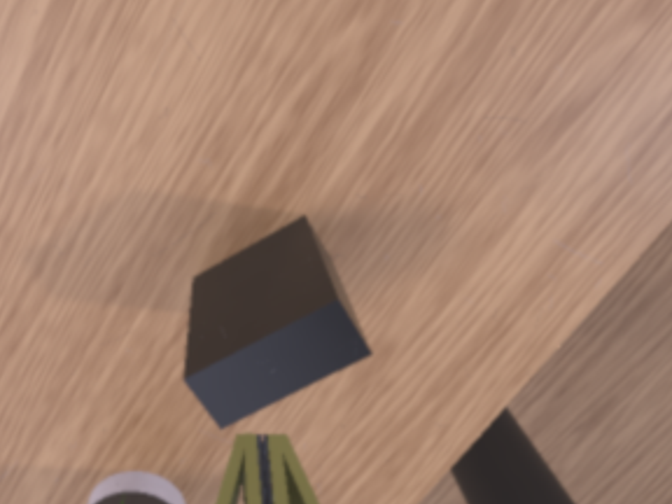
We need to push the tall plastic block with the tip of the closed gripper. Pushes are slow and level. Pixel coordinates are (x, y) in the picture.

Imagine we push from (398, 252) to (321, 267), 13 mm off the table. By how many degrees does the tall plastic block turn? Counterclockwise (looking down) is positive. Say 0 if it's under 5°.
0
